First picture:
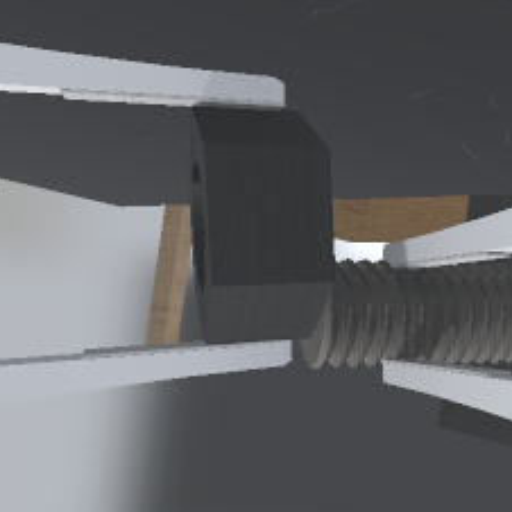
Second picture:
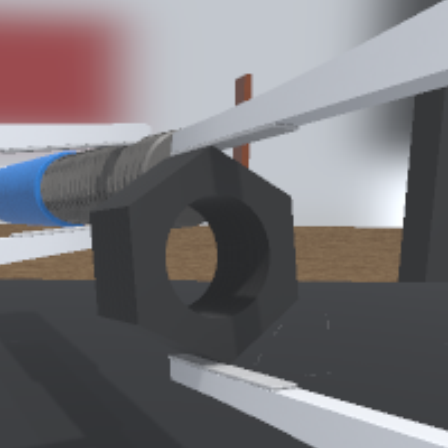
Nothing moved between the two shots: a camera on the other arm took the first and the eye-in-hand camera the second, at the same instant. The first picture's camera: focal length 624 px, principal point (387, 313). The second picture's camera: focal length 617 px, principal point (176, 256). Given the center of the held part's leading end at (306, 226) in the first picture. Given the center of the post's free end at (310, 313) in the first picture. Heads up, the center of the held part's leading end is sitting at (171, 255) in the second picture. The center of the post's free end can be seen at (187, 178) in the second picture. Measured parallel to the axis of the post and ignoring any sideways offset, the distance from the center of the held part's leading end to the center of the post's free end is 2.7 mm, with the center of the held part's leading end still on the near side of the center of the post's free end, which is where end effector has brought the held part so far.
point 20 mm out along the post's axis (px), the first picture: (211, 313)
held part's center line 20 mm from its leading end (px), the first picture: (200, 226)
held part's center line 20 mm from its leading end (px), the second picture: (219, 256)
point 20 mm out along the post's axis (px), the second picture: (236, 174)
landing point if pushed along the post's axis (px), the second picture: (166, 255)
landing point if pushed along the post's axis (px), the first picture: (319, 226)

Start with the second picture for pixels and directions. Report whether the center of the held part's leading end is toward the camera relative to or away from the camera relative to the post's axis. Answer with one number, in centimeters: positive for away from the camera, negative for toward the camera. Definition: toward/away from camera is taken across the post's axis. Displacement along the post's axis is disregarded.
-0.55

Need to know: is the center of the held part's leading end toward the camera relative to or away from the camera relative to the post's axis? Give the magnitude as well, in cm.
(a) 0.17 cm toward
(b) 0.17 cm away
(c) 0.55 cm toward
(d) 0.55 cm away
c

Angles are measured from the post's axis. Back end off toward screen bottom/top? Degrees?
Toward screen top, 3°

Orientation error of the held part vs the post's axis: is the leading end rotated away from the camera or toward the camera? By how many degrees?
0°

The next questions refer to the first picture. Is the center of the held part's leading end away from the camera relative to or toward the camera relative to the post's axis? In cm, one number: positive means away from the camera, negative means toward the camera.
-0.63

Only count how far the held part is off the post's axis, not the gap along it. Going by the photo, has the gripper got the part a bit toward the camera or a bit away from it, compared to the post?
A bit toward the camera, 6.3 mm.
